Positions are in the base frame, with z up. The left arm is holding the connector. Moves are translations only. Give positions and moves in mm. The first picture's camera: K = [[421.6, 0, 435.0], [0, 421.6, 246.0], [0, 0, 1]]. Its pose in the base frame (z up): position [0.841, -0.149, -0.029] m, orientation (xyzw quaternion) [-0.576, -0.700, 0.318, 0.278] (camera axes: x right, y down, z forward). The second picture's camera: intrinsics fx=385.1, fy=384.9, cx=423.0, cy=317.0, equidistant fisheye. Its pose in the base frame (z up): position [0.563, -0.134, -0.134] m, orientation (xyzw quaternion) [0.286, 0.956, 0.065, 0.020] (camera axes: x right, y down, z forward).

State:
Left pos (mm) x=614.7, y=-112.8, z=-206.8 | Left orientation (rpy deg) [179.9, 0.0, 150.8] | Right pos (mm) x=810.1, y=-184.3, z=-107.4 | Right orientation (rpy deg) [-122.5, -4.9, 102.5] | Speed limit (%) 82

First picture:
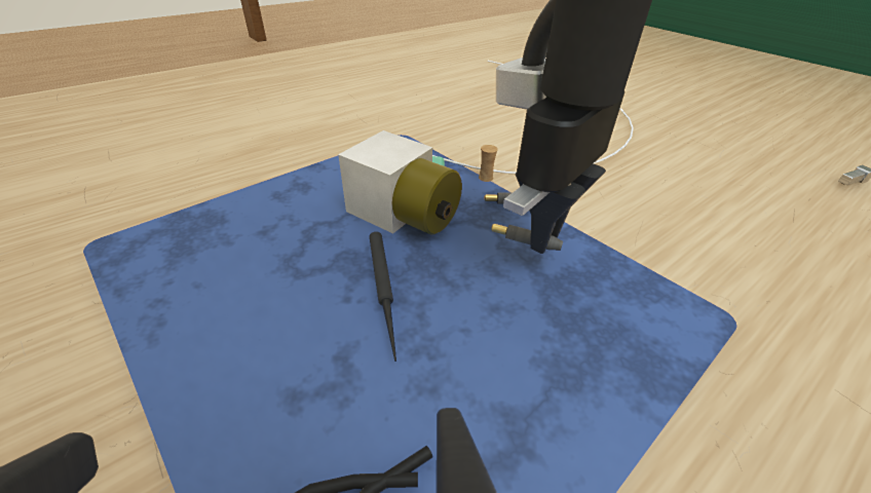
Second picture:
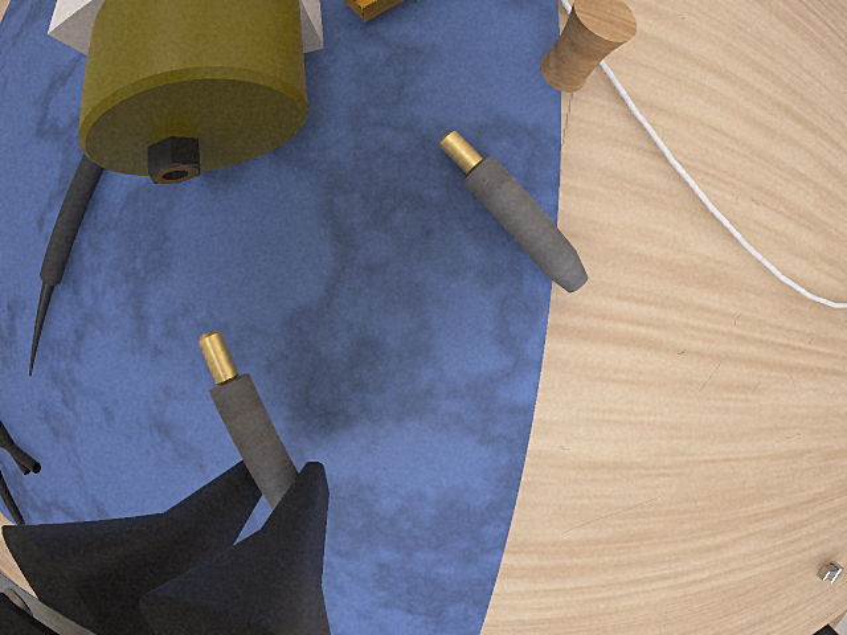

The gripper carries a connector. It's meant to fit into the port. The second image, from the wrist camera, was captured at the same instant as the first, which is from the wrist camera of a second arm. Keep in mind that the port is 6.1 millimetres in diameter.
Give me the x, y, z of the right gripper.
x=810.1, y=-184.3, z=-107.4

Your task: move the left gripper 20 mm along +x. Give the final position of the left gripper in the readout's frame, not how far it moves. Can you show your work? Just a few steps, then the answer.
Now at x=614.7, y=-112.8, z=-206.8
Move by x=20.0, y=0.0, z=0.0
x: 614.7 + 20.0 = 634.7
y: -112.8 + 0.0 = -112.8
z: -206.8 + 0.0 = -206.8
So: x=634.7, y=-112.8, z=-206.8

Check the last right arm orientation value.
[-122.5, -4.9, 102.5]
